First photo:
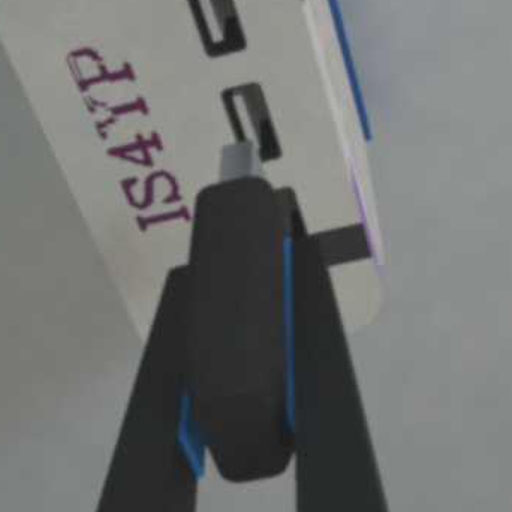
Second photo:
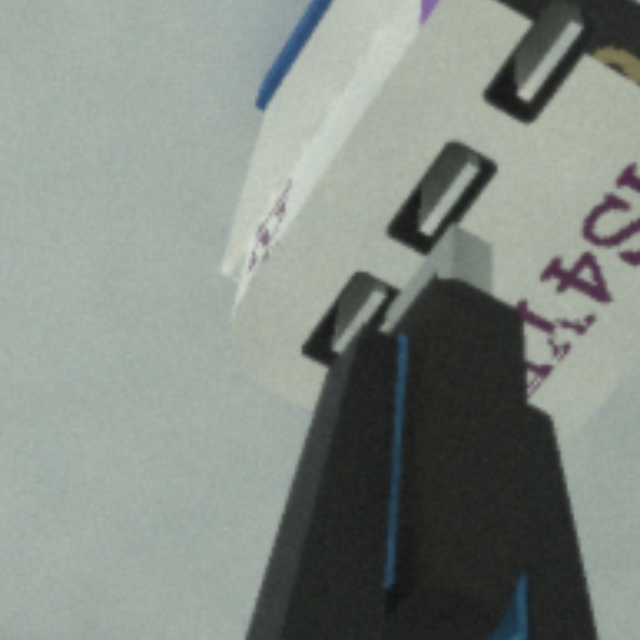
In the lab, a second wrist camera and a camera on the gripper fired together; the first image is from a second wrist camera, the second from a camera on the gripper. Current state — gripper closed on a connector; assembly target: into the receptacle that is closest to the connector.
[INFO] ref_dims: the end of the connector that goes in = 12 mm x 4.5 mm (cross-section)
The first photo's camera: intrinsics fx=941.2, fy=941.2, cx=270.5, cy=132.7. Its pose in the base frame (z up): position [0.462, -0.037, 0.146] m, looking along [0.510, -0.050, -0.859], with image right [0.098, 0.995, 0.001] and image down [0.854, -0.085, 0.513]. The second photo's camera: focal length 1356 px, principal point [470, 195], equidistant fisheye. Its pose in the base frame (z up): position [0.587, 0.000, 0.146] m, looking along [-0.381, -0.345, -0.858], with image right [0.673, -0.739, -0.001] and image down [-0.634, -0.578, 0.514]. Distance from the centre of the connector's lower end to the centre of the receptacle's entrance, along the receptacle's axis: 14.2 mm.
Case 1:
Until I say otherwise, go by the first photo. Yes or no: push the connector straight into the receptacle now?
Yes. It's lined up and straight, so slide it straight in.
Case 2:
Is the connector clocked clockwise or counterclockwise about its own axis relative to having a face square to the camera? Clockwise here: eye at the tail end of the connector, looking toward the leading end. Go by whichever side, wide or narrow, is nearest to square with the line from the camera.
counterclockwise
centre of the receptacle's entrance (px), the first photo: [252, 124]
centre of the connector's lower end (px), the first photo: [249, 178]
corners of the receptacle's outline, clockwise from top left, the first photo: [222, 92], [257, 83], [280, 155], [247, 163]
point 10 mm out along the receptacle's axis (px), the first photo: [250, 161]
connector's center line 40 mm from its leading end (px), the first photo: [242, 404]
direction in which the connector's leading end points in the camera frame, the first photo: [0.00, -0.51, 0.86]
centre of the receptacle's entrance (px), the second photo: [441, 199]
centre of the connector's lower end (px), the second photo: [438, 277]
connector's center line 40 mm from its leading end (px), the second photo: [426, 595]
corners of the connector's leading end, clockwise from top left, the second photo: [452, 221], [493, 243], [426, 331], [386, 310]
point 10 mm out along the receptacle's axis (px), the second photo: [439, 253]
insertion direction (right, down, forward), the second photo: [0.00, -0.51, 0.86]
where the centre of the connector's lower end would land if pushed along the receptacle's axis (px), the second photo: [441, 199]
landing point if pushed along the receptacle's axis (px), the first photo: [251, 125]
